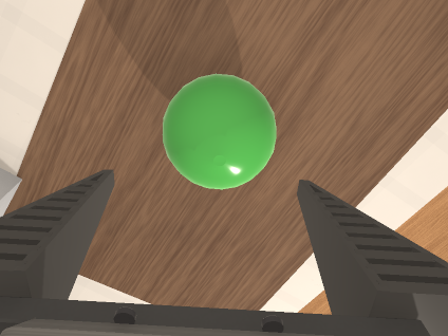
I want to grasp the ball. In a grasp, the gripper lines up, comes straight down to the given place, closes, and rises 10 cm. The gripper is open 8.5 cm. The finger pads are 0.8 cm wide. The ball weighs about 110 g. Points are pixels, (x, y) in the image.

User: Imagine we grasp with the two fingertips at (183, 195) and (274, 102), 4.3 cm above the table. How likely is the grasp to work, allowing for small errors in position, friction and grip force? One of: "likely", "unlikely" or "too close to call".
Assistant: likely
